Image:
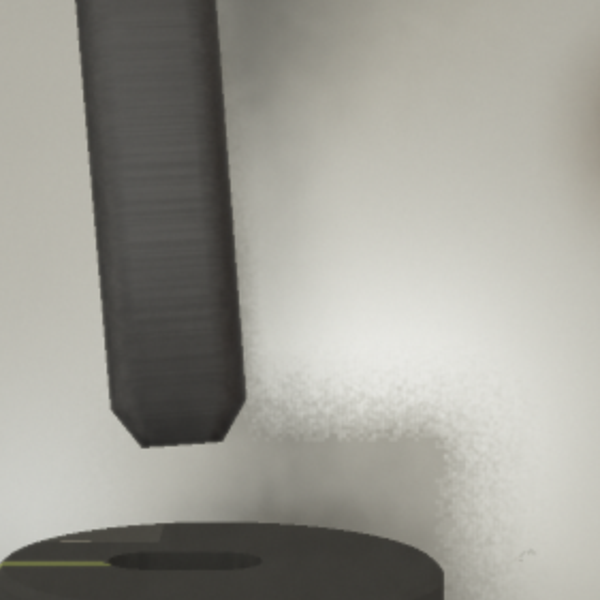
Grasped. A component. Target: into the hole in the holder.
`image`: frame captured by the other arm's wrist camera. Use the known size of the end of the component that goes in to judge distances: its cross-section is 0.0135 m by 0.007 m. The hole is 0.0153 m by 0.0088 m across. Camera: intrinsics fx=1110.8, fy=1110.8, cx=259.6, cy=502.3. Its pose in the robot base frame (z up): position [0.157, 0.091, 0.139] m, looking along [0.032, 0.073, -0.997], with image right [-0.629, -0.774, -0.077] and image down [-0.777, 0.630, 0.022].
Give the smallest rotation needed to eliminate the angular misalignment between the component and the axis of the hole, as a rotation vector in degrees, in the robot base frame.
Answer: [-2, -3, -5]

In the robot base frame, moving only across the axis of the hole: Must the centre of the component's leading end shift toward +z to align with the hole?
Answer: yes

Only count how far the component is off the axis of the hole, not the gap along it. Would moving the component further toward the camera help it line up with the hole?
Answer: Yes

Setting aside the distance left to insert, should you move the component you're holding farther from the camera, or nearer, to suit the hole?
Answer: Nearer

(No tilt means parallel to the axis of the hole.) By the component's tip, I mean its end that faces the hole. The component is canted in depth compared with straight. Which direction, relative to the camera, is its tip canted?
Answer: Toward the camera

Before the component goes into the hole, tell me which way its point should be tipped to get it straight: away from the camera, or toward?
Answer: Away

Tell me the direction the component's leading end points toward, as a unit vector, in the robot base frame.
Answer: [-0.82, 0.57, -0.06]

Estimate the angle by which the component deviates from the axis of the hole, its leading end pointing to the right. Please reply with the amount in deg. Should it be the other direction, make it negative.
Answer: 5

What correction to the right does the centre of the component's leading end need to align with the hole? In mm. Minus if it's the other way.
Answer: 0.3
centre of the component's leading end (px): (182, 444)
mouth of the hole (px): (185, 560)
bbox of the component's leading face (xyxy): [141, 441, 222, 448]
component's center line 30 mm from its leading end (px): (157, 135)
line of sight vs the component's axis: 89°
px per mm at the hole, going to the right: 10.1

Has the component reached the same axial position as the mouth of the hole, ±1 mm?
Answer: no
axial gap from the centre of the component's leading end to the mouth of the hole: 11.3 mm
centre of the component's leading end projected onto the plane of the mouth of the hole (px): (182, 556)
